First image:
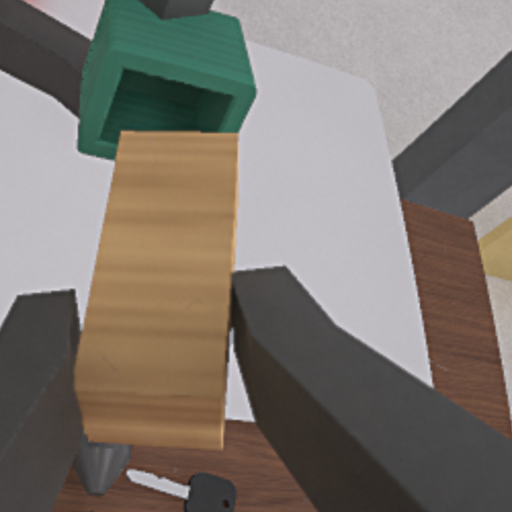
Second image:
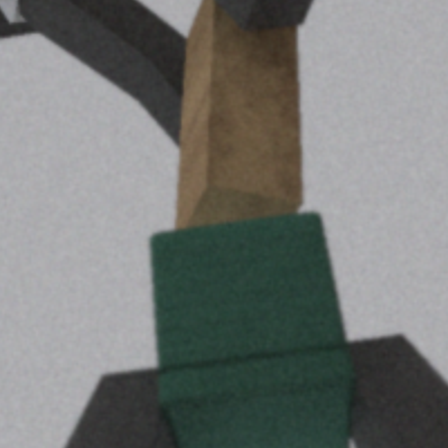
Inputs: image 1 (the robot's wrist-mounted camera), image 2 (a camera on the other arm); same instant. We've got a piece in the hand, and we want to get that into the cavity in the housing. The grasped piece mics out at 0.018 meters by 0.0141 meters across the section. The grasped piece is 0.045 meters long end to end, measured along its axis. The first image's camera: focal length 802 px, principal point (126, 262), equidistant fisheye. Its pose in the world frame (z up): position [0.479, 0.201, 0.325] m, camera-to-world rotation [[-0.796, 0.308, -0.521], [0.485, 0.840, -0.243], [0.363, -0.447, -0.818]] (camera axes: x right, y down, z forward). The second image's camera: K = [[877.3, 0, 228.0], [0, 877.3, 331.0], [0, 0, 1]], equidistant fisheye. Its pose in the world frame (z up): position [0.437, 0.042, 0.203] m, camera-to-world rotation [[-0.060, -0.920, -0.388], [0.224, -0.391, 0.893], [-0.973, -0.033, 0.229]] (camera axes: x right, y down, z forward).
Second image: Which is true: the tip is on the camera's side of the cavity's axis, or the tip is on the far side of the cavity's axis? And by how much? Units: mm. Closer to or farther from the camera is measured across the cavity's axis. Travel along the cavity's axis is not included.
2.3 mm to the far side

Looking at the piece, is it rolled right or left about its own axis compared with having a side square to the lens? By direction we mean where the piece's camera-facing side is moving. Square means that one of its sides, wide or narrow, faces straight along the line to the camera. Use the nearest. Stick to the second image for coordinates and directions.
right

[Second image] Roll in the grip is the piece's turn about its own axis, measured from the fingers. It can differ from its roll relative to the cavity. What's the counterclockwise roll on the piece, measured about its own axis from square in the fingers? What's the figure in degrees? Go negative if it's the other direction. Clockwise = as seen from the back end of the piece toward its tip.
1

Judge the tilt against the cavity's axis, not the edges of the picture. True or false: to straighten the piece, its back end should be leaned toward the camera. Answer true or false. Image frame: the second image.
false

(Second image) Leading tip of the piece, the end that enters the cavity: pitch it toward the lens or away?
Toward the lens

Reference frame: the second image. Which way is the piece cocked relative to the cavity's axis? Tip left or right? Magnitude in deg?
8° left

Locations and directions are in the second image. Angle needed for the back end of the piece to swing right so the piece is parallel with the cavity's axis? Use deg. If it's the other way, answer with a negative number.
-8

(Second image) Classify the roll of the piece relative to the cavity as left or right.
right
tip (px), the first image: (181, 164)
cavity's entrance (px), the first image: (165, 120)
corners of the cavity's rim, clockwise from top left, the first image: (123, 70), (234, 98), (202, 166), (98, 141)
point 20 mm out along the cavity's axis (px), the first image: (170, 198)
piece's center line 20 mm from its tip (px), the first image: (170, 262)
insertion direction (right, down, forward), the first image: [-0.01, -0.72, 0.69]
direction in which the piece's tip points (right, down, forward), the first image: [0.13, -0.78, 0.61]
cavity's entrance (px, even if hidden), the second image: (242, 280)
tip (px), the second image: (235, 227)
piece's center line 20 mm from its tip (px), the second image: (237, 121)
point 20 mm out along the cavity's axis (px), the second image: (227, 171)
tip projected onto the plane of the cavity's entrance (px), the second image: (244, 289)
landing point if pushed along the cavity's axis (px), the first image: (178, 123)
